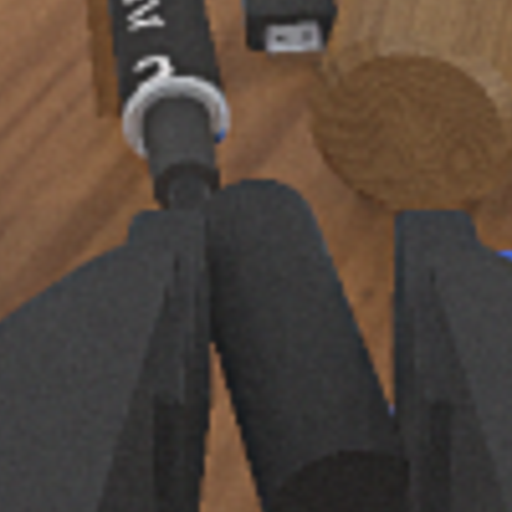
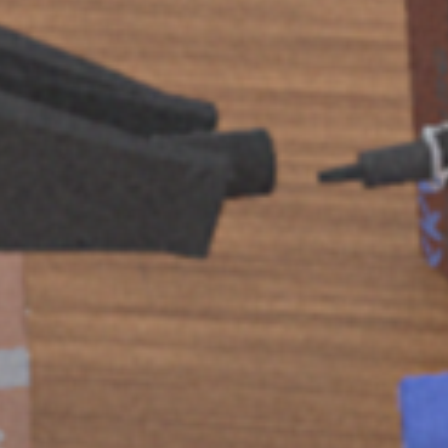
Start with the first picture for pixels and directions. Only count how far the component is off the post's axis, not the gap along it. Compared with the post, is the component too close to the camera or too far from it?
Too close

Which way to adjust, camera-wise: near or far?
Far.

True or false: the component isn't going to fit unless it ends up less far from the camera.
False

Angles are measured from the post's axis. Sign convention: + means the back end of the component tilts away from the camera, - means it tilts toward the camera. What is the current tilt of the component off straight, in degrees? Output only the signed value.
-5

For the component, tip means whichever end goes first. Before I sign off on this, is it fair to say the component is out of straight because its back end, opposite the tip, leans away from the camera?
No

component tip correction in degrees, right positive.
4

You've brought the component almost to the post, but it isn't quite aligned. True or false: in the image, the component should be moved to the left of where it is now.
True

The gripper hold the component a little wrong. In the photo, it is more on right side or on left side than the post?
Right side
